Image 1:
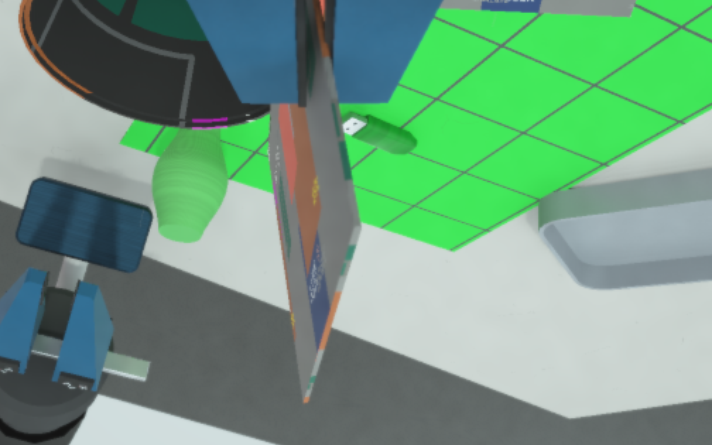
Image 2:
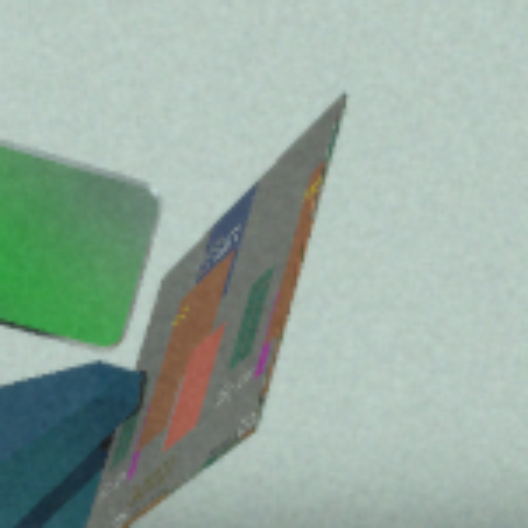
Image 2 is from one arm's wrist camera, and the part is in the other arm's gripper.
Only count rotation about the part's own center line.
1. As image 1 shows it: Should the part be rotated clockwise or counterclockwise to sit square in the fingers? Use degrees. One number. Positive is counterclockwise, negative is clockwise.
-8
